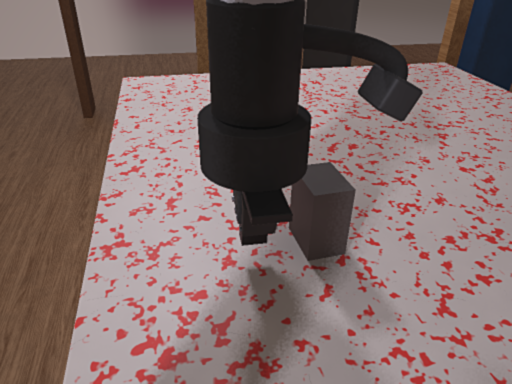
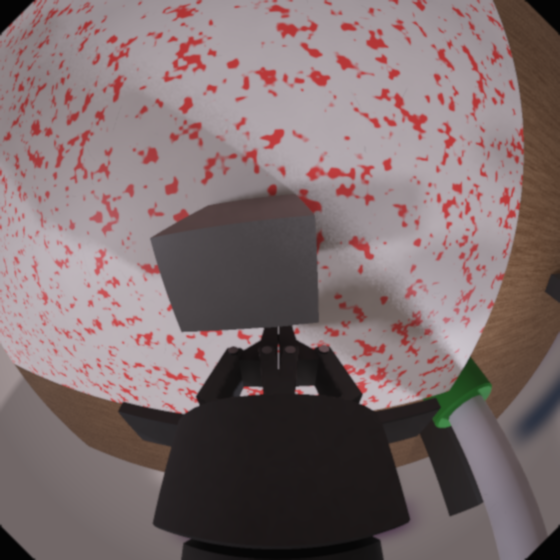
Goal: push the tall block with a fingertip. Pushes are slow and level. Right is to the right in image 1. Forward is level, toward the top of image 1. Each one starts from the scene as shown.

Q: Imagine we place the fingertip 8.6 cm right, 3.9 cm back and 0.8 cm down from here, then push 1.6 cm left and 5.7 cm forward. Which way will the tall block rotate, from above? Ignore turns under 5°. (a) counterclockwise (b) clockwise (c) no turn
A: a

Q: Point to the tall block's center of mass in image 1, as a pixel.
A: [319, 210]

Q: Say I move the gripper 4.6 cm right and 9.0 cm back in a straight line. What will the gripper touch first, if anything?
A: Nothing

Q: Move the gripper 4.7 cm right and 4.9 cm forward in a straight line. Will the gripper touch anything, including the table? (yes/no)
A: yes

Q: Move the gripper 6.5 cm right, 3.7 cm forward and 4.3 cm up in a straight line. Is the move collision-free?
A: No.
